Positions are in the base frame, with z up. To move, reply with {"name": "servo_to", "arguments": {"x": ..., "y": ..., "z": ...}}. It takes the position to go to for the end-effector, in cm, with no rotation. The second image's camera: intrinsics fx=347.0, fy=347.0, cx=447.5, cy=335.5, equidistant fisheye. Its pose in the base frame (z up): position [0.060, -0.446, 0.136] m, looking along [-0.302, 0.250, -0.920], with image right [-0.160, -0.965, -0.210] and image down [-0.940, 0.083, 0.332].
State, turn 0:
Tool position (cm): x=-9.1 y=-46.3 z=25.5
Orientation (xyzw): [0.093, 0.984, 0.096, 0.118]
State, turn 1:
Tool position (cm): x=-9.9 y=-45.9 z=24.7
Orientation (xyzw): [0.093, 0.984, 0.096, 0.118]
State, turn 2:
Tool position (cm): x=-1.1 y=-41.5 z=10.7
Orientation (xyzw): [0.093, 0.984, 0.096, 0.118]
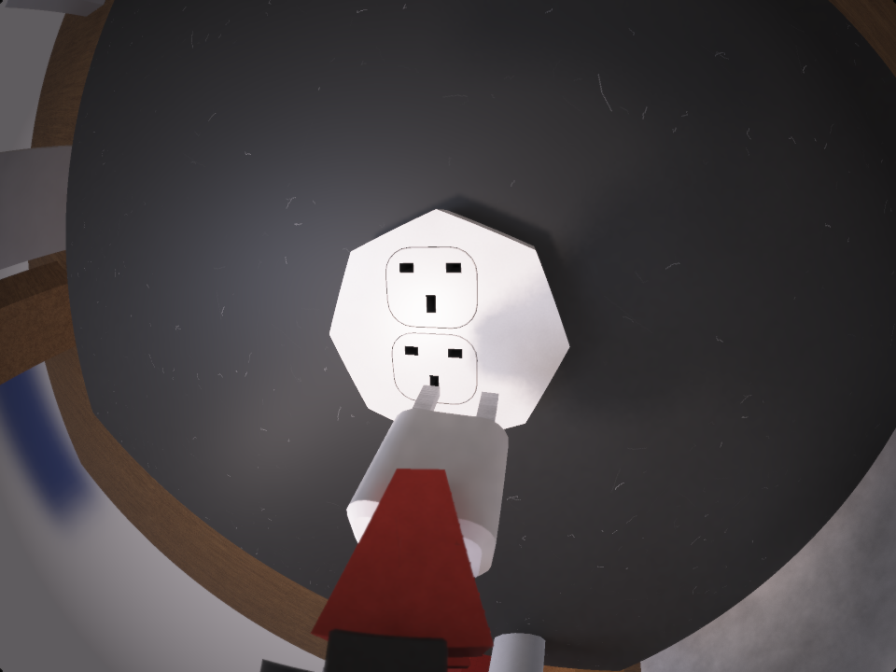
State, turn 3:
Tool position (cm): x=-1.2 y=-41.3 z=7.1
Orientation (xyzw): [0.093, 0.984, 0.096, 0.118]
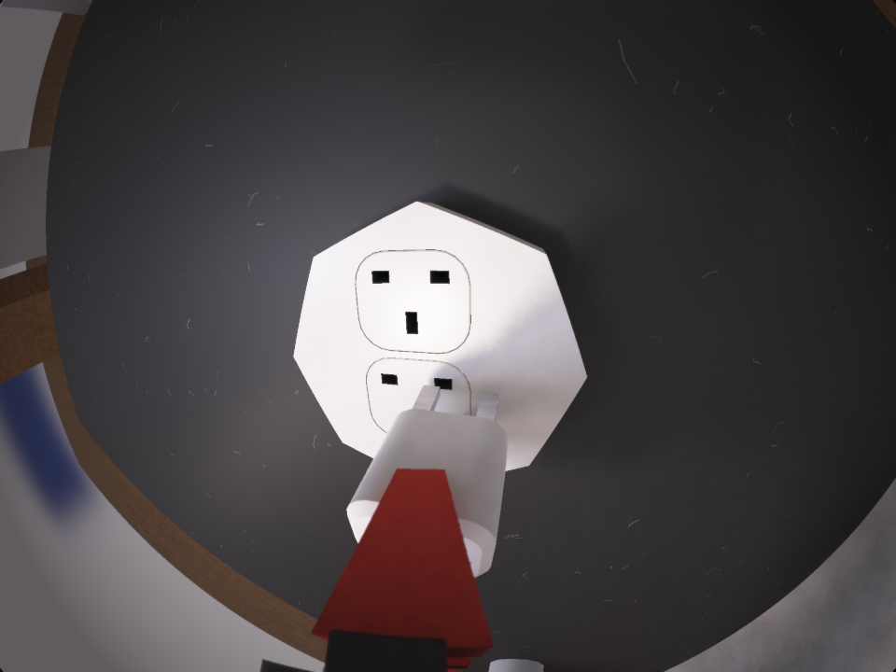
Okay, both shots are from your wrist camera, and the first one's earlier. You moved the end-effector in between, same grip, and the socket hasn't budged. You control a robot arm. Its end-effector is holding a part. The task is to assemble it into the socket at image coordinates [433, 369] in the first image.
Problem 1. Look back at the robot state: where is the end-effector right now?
x=-1.2 y=-41.3 z=7.1
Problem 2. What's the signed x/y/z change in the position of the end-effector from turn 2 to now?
x=-0.1 y=0.2 z=-3.6
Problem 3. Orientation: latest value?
[0.093, 0.984, 0.096, 0.118]
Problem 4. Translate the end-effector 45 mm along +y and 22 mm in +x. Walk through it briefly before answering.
Now at x=-1.2 y=-41.3 z=7.1
Move by x=2.2 y=4.5 z=0.0
x: -1.2 + 2.2 = 1.0
y: -41.3 + 4.5 = -36.8
z: 7.1 + 0.0 = 7.1
So: {"name": "servo_to", "arguments": {"x": 1.0, "y": -36.8, "z": 7.1}}
